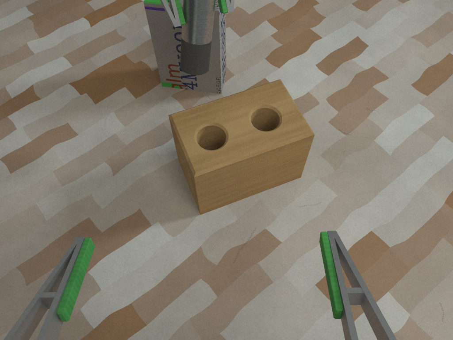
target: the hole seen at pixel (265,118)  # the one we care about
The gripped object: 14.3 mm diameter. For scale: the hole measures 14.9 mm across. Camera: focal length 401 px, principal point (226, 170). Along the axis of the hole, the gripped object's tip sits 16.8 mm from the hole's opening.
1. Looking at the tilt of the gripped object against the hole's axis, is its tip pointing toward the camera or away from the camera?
toward

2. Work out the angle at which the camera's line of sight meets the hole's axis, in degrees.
37°

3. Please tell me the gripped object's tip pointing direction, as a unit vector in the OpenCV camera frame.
[-0.12, 0.73, 0.67]

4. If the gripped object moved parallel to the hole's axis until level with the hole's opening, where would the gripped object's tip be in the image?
(196, 90)

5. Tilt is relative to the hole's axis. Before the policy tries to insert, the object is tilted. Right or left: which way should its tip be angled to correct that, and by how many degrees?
Right, 7 degrees

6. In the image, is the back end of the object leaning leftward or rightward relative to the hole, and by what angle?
Rightward, 7°

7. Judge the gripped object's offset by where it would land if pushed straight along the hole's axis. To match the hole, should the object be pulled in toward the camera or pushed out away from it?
Pulled in

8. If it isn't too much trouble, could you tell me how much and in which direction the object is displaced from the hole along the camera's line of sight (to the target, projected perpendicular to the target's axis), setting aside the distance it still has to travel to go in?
18.0 mm away from the camera

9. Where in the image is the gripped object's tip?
(194, 68)
